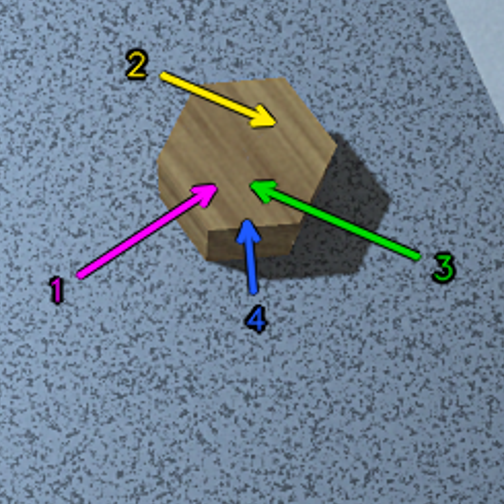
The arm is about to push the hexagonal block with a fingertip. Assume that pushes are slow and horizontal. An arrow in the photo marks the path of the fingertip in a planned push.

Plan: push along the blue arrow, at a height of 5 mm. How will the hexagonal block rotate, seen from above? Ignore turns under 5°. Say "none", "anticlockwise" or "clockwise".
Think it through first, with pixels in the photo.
The push goes from [253, 291] to [247, 223].
In the photo, it goes mostly up.
The center of mass is at [243, 172]. Projected to the push's height, it's at [241, 185].
The push's line passes through the center of mass.
Pushing up, through the center of mass, slides it with almost no turn.
Answer: none
